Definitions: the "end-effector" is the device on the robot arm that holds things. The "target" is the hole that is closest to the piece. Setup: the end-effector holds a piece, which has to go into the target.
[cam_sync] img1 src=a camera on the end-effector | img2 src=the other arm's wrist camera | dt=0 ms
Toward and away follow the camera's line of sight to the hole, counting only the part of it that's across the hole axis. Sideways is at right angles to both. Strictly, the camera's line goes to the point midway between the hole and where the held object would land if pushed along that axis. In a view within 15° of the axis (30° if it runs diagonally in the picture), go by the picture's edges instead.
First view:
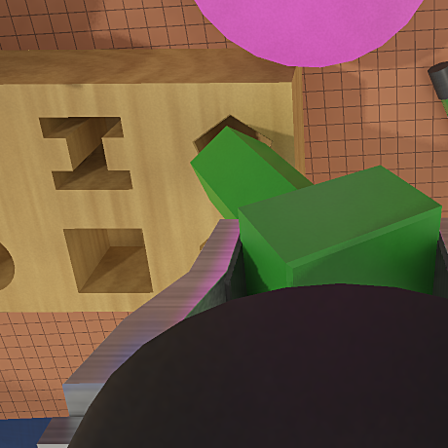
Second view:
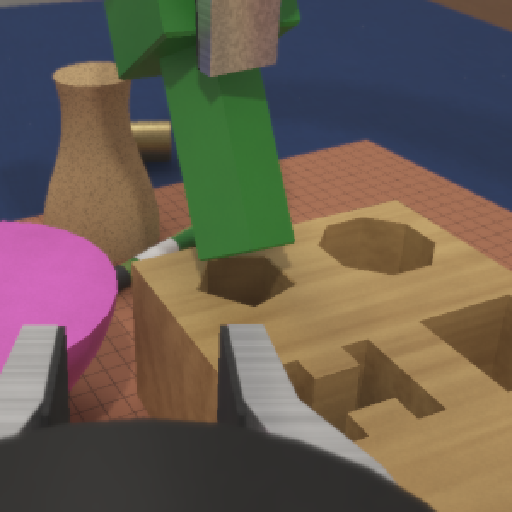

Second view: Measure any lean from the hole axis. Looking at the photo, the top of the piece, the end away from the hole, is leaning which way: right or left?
left
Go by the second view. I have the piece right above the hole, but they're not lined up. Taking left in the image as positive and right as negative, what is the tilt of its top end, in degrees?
14°
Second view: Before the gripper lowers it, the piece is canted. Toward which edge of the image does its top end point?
Left
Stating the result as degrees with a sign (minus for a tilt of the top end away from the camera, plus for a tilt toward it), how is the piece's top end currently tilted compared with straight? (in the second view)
-30°
